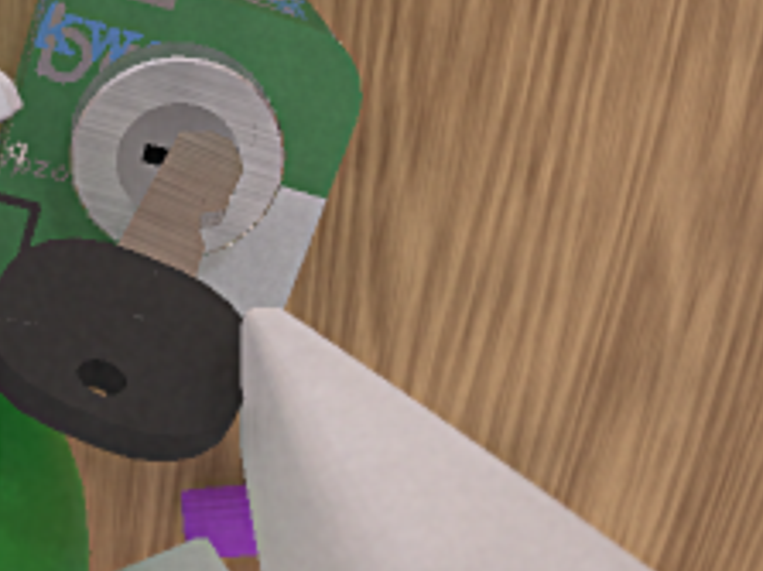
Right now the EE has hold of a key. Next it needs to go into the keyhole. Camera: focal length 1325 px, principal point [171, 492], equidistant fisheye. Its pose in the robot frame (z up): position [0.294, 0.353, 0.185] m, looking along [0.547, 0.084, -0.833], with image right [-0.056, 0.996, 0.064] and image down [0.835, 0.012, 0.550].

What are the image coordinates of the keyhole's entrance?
[178, 161]
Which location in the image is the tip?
[217, 142]
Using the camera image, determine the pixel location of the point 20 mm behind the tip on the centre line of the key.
[172, 234]
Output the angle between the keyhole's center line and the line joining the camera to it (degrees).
20
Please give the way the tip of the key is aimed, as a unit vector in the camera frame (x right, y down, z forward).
[0.24, -0.64, 0.73]
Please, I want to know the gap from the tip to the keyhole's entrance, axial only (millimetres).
6.4
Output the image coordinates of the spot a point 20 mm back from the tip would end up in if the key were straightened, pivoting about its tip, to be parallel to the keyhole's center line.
[238, 210]
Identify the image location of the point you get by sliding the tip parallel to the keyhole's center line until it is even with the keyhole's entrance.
[211, 124]
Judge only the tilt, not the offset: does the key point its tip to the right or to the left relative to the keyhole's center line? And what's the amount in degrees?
19 degrees right
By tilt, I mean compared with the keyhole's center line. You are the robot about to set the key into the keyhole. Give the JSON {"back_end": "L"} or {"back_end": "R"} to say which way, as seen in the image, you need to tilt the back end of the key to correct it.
{"back_end": "R"}
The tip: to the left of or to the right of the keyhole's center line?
Right
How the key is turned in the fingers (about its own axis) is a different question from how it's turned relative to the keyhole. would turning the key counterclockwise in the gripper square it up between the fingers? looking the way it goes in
yes
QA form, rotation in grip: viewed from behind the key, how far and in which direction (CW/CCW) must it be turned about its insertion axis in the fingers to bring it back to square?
19° CCW
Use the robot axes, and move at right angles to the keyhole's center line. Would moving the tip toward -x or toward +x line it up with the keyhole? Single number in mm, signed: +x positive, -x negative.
+4.5
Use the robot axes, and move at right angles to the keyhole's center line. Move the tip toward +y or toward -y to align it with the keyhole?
-y
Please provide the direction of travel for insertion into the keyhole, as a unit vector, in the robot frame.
[0.00, 0.00, -1.00]
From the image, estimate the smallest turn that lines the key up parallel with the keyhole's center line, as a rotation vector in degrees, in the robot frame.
[-17, -9, 0]
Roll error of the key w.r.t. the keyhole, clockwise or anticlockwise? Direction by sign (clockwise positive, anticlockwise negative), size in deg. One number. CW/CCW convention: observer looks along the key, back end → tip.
+2
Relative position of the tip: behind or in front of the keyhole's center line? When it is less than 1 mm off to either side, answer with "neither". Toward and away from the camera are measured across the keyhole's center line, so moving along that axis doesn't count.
In front
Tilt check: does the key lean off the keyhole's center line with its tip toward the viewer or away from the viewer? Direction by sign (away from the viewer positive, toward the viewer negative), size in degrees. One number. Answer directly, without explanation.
-4
